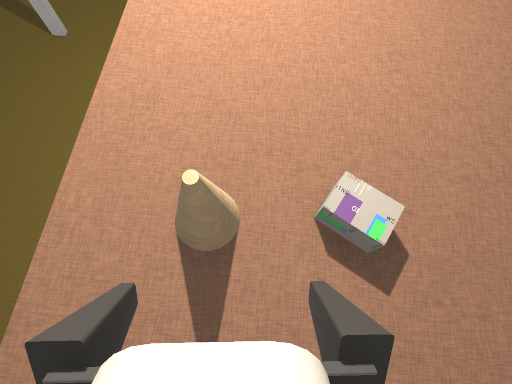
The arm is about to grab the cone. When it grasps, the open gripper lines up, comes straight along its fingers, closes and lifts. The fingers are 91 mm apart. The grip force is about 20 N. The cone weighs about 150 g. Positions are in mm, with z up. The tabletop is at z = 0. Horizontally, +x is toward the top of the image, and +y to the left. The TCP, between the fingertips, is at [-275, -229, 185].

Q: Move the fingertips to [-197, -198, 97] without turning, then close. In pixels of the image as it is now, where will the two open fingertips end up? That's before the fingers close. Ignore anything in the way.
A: [148, 205] and [249, 205]

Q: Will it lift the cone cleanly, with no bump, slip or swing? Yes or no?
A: No
